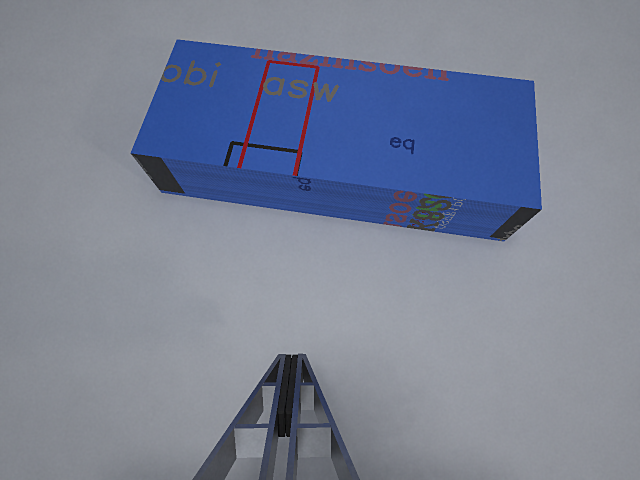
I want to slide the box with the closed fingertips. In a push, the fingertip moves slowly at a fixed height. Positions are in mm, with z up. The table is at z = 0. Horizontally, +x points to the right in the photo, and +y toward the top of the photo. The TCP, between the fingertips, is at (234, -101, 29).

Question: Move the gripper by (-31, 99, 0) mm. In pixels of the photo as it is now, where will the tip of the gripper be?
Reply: (227, 129)

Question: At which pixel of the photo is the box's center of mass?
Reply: (338, 139)

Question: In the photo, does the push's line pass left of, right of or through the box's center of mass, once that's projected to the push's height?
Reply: Left of it

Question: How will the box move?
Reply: It slides, and turns clockwise by about 15° (seen from above).

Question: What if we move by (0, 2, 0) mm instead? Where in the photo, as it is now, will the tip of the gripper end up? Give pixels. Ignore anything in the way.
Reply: (292, 358)

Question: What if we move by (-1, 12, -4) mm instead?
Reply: (290, 329)
